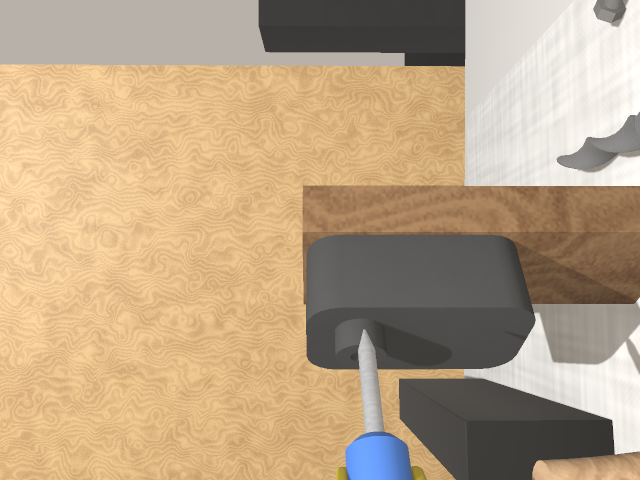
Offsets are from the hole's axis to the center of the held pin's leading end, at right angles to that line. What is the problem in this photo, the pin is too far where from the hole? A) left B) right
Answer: B

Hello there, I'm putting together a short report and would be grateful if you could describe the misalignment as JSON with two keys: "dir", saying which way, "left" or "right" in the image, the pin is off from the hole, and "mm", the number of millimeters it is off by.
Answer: {"dir": "right", "mm": 1}

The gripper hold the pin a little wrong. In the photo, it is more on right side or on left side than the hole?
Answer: Right side

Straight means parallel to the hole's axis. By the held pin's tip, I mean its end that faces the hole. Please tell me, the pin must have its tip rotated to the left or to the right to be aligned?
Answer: To the right.

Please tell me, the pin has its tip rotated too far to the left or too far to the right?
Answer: Too far to the left.

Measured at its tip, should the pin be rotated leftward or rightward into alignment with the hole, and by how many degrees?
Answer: Rightward, 2°

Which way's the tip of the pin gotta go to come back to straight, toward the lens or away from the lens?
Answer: Toward

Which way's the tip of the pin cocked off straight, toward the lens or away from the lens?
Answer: Away

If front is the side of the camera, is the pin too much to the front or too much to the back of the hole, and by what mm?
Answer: Too much to the front, 29 mm.

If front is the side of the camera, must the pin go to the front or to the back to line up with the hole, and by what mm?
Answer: To the back, 29 mm.
